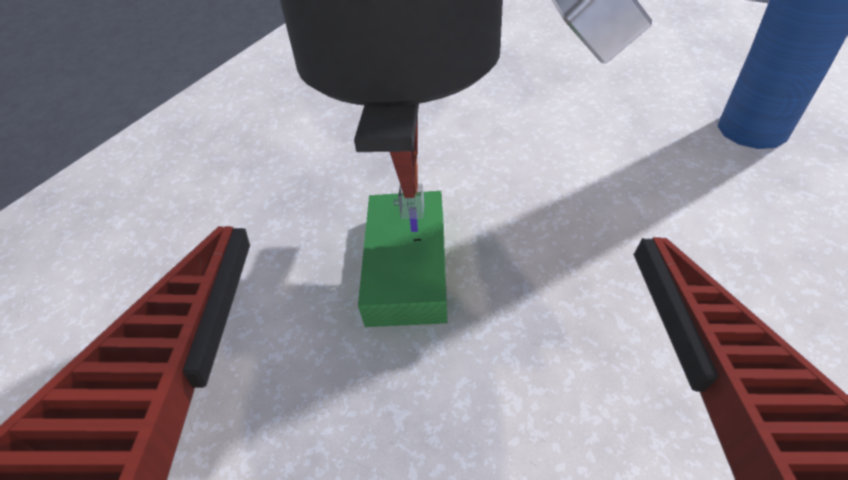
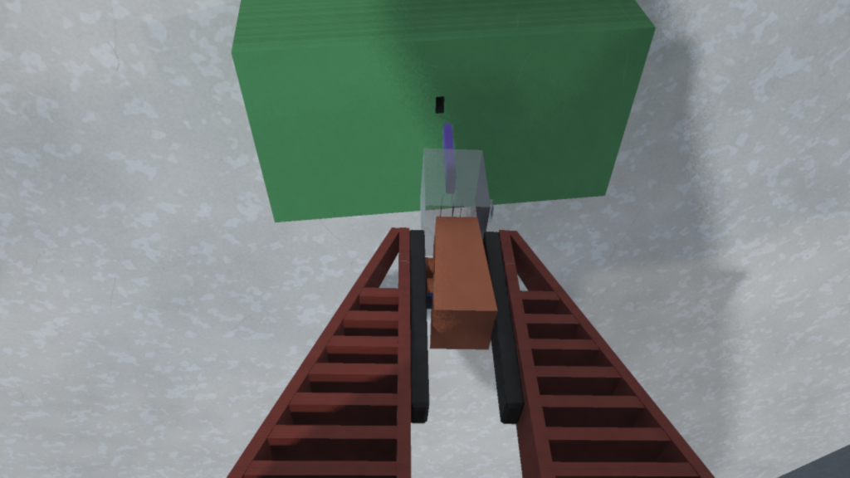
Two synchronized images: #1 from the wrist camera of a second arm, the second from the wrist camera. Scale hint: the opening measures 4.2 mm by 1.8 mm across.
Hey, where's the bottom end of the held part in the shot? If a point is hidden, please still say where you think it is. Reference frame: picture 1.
(414, 230)
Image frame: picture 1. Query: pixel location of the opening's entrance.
(417, 239)
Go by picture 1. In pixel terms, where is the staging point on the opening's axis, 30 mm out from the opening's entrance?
(411, 202)
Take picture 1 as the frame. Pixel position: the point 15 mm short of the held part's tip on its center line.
(412, 210)
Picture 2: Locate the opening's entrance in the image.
(439, 105)
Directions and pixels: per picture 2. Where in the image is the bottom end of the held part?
(446, 131)
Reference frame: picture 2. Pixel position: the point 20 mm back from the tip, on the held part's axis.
(452, 197)
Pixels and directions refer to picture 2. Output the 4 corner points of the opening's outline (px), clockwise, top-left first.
(435, 96), (444, 96), (443, 113), (435, 113)
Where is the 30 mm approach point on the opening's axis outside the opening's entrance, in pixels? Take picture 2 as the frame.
(462, 203)
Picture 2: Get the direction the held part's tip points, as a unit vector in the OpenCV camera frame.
[-0.02, -0.72, 0.70]
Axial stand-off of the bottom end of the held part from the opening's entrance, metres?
0.0082 m
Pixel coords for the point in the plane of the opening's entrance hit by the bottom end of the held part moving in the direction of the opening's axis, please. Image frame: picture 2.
(441, 107)
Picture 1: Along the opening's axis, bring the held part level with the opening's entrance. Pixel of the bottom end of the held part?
(416, 240)
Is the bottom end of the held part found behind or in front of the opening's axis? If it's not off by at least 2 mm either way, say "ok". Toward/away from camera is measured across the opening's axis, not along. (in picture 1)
ok
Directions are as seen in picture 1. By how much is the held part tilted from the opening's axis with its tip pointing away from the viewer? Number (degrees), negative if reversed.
-5
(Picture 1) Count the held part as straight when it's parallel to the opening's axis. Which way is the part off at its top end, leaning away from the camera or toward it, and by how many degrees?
Away from the camera, 5°
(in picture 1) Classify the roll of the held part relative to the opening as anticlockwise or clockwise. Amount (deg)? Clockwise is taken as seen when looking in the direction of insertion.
3° clockwise
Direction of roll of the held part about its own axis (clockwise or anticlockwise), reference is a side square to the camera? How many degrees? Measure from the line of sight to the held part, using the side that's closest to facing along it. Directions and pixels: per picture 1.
Can't tell exactly from this view: somewhere between 21° clockwise and 23° anticlockwise. A closer look or another angle would help.
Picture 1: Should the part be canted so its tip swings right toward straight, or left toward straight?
Right
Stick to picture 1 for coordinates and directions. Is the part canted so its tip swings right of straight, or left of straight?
Left
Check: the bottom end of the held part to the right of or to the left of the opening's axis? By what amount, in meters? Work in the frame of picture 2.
0.0002 m right
